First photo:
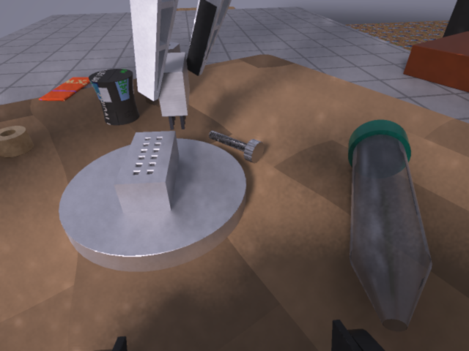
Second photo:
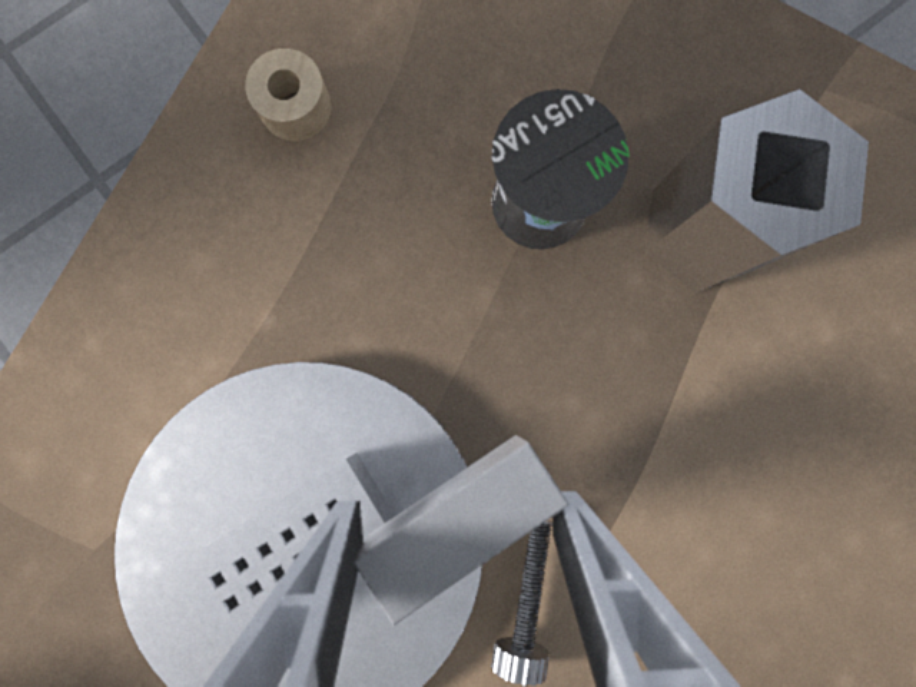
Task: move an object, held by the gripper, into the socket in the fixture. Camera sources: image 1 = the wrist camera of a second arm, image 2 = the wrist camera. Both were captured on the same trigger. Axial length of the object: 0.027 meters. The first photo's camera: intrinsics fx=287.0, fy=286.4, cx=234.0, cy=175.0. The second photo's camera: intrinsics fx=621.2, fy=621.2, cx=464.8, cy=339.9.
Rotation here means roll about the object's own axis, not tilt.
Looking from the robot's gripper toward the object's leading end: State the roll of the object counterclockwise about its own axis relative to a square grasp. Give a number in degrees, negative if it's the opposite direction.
31
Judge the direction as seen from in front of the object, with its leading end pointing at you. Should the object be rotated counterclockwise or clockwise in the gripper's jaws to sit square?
Counterclockwise
